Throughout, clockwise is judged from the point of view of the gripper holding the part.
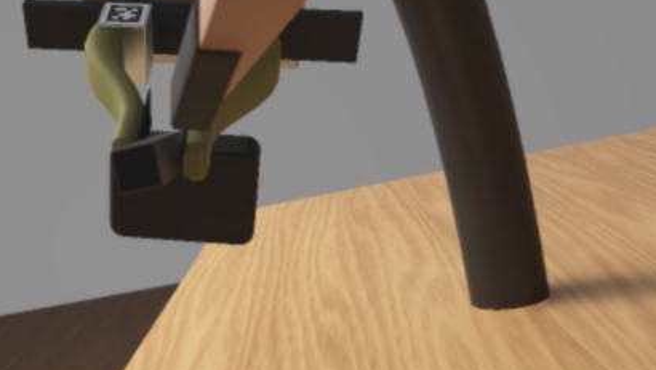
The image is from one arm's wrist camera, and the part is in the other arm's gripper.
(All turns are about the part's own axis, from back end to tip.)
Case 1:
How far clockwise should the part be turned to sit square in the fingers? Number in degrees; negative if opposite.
-16.0
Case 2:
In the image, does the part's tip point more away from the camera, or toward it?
Toward
